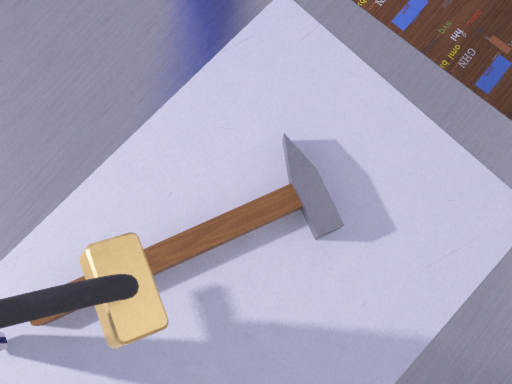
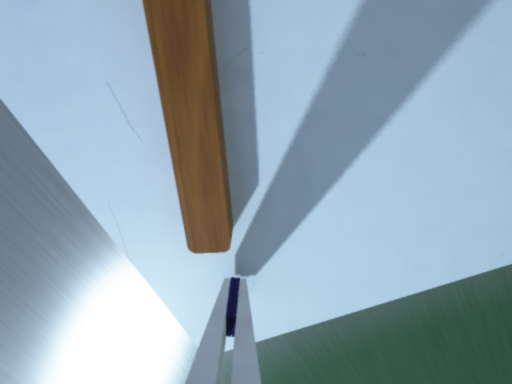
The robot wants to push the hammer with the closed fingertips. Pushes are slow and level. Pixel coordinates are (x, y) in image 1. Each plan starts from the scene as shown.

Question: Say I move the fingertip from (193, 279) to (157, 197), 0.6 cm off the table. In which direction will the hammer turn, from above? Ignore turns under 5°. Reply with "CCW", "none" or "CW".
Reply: CW

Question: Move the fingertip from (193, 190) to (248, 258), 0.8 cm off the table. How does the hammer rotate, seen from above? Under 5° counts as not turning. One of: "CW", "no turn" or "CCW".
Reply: CCW

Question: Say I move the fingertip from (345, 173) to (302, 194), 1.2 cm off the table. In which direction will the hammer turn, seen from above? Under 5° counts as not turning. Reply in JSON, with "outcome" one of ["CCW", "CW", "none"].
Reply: {"outcome": "none"}
